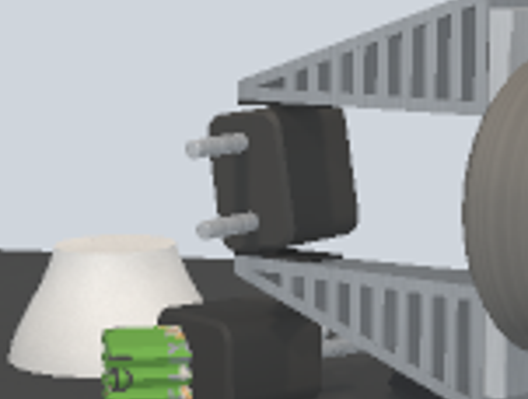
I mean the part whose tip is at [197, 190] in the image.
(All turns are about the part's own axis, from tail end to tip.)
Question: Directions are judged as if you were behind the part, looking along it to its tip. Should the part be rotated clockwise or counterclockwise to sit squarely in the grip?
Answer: Counterclockwise
